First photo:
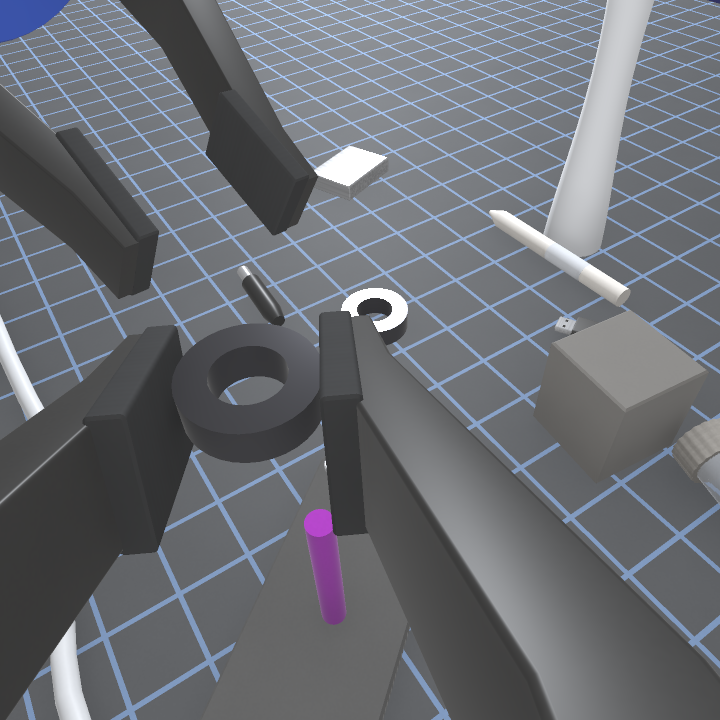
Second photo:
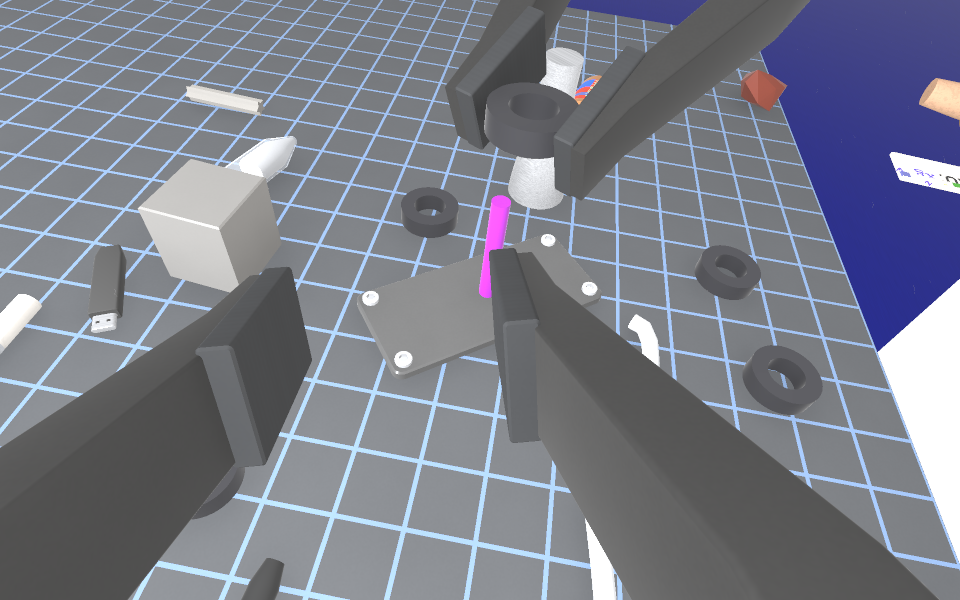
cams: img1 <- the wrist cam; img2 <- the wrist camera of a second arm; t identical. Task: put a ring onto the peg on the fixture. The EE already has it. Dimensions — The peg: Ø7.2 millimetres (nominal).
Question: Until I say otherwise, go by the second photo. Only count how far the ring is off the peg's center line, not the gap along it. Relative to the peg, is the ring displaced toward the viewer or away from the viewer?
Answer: Toward the viewer
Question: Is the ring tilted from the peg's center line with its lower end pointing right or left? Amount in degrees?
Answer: right, 1°
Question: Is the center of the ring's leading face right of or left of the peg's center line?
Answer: right
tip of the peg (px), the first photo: (319, 522)
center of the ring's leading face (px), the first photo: (254, 404)
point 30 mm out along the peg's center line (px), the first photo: (306, 443)
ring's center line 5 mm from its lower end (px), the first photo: (250, 387)
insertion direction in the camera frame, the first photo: [0.05, 0.69, 0.72]
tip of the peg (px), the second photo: (501, 201)
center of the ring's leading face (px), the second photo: (529, 132)
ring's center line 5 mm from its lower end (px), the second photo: (532, 117)
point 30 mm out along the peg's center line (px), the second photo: (512, 129)
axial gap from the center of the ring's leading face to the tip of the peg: 36.0 mm
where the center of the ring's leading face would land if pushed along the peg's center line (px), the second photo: (512, 221)
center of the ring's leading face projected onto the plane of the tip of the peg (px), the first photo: (278, 503)
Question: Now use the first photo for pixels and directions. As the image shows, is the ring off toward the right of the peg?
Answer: No
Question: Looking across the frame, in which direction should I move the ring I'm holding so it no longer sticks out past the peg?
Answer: To the right.
